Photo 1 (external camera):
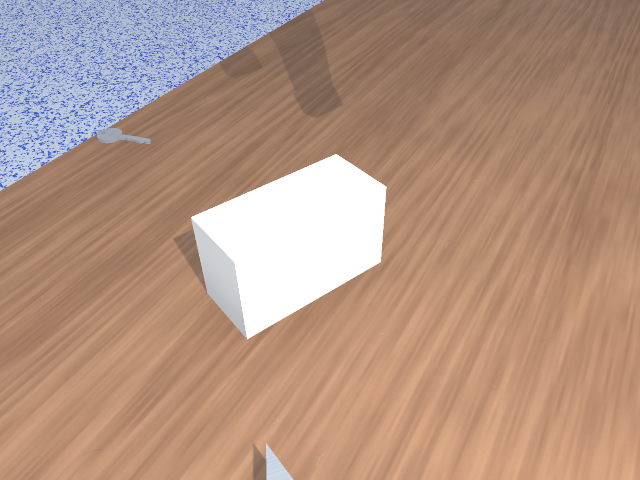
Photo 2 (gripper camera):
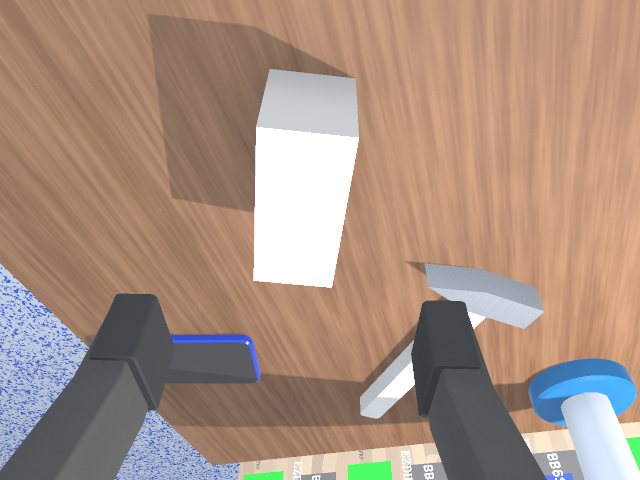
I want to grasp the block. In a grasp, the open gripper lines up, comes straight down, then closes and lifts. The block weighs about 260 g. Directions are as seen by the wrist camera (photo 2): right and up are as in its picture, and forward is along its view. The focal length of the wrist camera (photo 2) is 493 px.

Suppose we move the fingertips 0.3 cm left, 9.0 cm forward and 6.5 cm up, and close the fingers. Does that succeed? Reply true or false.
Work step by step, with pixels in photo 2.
Open fingertips: (223, 148) and (371, 150)
Their height above the table: 6.3 cm
Way in: clear.
Between the pads: nothing. They close 0.3 cm short of it.
Answer: false

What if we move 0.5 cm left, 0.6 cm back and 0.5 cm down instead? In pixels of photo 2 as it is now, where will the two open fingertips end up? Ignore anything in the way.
(142, 344) and (402, 350)

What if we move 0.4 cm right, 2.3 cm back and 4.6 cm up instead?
(154, 137) and (453, 142)

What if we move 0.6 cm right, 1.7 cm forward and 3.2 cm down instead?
(202, 418) and (423, 424)

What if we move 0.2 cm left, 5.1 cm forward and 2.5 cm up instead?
(202, 234) and (383, 237)
